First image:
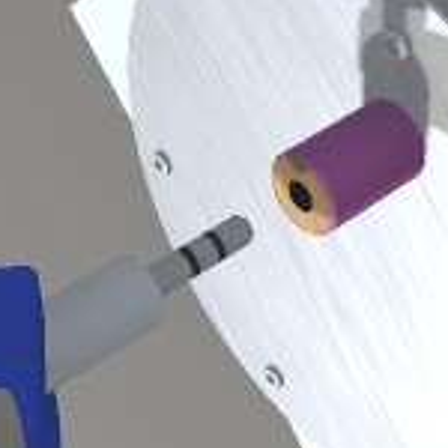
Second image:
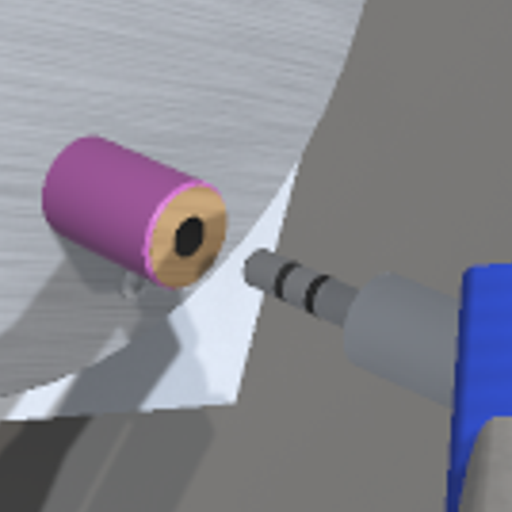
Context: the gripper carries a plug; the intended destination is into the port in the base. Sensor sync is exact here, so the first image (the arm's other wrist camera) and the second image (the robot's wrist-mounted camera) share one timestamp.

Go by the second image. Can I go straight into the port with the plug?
Yes. It's lined up and straight, so push it straight in.
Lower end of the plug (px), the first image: (245, 227)
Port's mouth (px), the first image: (300, 196)
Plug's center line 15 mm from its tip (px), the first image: (133, 294)
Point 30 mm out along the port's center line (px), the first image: (77, 328)
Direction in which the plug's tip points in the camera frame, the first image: [0.83, -0.44, 0.35]
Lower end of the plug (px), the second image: (253, 265)
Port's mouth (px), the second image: (189, 237)
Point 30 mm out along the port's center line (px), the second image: (453, 356)
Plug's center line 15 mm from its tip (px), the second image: (385, 323)
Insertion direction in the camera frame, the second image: [-0.84, -0.28, 0.46]
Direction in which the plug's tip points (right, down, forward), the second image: [-0.84, -0.27, 0.47]
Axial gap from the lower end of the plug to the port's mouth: 7.9 mm
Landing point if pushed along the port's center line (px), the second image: (190, 236)
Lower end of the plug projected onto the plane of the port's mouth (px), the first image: (299, 194)
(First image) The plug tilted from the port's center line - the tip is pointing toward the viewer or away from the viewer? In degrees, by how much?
1° toward
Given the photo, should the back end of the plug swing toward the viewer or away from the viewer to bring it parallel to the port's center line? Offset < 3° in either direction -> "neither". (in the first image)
neither
